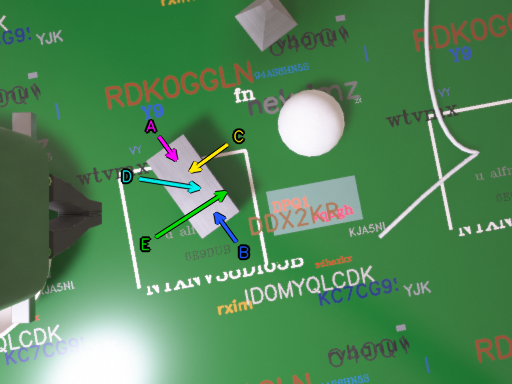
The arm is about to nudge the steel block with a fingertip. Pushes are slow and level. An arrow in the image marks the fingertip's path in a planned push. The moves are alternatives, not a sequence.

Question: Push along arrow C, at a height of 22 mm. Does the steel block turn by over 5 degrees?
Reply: Yes

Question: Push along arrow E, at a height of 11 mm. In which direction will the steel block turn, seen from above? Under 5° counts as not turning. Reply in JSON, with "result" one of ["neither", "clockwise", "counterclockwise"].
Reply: {"result": "counterclockwise"}

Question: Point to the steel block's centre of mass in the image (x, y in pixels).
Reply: (195, 187)
